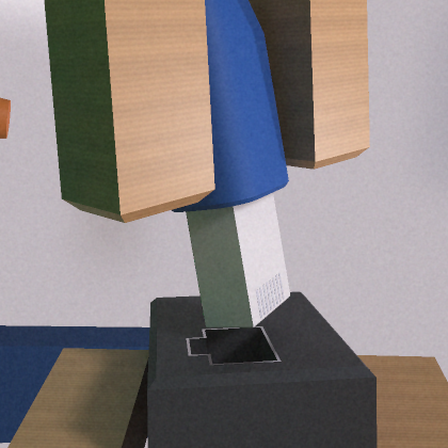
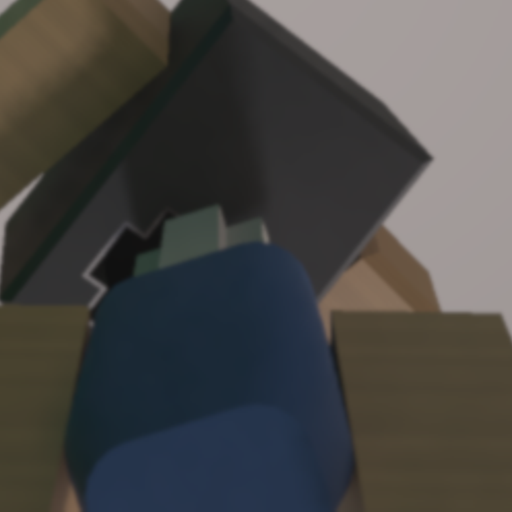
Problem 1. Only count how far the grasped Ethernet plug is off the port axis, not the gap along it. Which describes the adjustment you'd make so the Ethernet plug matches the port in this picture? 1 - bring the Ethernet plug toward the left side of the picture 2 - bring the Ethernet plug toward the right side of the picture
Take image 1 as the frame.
1

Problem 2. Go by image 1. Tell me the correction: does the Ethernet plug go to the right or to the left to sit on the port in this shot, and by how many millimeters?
To the left, 1.5 millimeters

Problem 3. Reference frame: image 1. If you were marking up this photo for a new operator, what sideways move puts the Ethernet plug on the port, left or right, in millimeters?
Left, 1.5 mm

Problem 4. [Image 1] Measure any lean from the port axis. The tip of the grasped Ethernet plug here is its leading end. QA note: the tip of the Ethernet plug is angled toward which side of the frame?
Right

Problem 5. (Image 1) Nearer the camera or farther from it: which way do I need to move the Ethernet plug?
Nearer the camera.

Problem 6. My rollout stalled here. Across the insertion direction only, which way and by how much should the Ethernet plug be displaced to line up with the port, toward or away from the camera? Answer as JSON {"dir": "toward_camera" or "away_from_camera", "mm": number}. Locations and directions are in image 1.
{"dir": "toward_camera", "mm": 4.9}

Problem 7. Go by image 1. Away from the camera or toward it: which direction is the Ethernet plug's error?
Away from the camera.
